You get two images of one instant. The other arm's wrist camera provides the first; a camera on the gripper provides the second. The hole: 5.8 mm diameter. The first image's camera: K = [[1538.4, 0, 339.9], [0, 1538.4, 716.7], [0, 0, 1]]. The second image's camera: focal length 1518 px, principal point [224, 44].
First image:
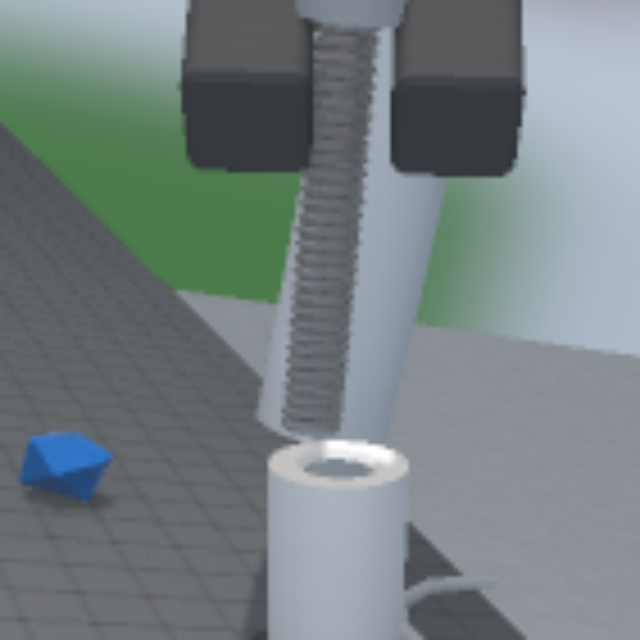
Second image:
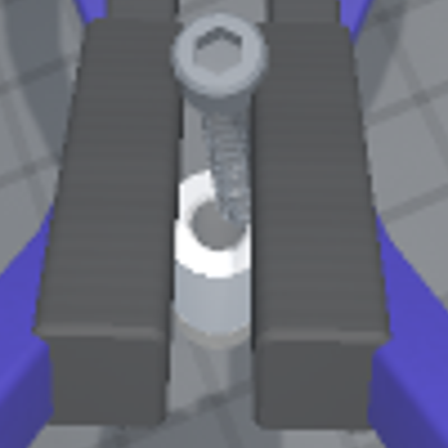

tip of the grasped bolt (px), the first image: [310, 427]
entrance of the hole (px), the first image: [338, 463]
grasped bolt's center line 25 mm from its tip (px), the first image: [341, 95]
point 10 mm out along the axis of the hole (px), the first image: [342, 341]
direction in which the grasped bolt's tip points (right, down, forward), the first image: [-0.10, 0.86, 0.50]
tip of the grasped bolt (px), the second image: [241, 204]
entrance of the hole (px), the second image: [218, 222]
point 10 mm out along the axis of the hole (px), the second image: [219, 187]
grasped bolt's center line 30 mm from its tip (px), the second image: [222, 73]
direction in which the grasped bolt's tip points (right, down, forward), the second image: [0.07, 0.46, 0.89]
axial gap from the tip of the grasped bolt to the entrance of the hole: 3.2 mm
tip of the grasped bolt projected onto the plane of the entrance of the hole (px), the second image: [241, 215]
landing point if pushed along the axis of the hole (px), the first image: [310, 465]
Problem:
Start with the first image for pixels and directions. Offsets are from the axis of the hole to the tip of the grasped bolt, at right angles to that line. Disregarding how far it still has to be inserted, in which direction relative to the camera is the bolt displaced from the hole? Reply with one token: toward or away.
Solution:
toward
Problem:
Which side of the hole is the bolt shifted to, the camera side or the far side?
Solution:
The camera side, 0.7 mm.
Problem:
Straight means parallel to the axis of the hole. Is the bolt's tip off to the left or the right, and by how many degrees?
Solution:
The left, 4°
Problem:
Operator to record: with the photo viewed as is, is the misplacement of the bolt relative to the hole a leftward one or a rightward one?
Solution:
Leftward
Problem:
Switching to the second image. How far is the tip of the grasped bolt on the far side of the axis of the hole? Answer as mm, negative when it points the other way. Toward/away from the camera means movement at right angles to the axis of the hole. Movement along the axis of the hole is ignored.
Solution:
0.8
